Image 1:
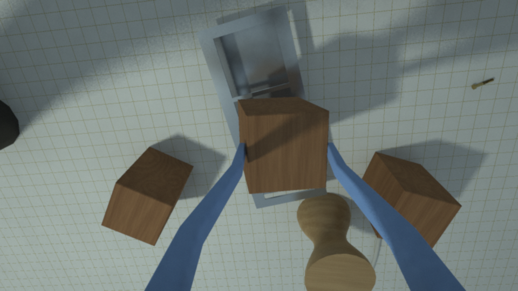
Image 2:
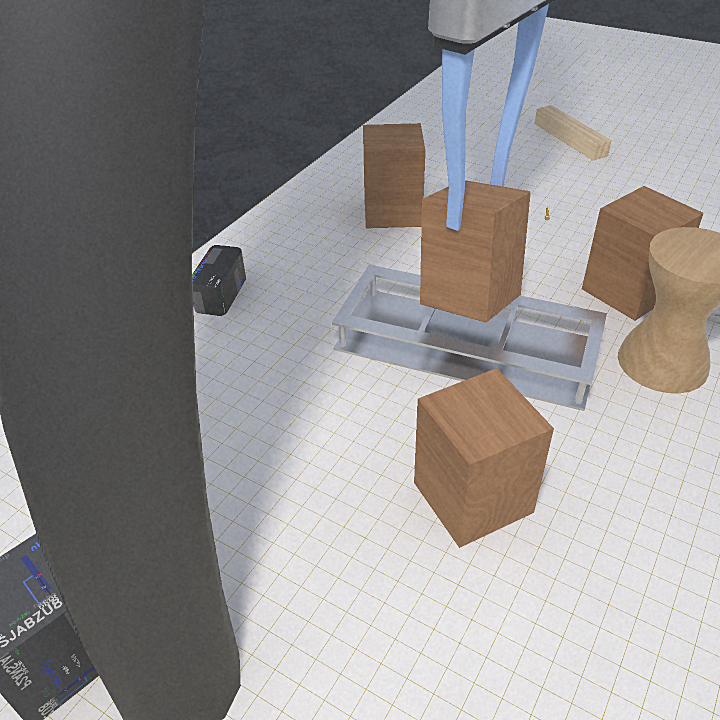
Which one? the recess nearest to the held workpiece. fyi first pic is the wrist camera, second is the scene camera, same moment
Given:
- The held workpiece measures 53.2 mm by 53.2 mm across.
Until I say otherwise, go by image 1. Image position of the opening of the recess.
(269, 121)

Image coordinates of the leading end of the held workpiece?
(268, 127)

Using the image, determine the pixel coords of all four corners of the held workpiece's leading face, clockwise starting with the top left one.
(238, 100), (296, 97), (296, 152), (241, 156)

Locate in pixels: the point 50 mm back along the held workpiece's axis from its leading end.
(279, 142)

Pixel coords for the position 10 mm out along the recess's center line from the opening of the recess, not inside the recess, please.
(268, 125)

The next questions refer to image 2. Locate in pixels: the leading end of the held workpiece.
(470, 300)

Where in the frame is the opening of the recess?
(469, 317)

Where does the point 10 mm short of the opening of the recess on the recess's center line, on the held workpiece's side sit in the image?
(470, 306)

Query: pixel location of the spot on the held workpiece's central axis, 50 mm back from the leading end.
(474, 234)

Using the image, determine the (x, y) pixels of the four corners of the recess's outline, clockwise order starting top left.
(444, 289), (513, 303), (496, 348), (423, 331)

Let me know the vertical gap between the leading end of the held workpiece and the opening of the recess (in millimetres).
16 mm

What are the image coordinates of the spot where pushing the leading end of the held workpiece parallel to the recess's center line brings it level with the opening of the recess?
(469, 317)

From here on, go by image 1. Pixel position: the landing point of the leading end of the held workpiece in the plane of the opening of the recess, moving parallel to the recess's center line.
(268, 121)

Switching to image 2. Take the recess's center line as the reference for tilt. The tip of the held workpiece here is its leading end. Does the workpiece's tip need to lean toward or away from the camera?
It needs to lean away from the camera.

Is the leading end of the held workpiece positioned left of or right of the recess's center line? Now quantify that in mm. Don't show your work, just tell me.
0 mm

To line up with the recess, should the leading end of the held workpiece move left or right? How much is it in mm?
0 mm

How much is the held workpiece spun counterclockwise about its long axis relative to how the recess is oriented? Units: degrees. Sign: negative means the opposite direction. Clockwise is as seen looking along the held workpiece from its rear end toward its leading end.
-15

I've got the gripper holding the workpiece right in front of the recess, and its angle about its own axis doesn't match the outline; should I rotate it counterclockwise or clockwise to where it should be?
Rotate it 15° counterclockwise.

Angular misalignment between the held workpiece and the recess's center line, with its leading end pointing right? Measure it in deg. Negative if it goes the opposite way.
+2

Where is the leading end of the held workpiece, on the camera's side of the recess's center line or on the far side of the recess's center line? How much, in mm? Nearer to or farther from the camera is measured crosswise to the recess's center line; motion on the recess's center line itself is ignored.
0 mm
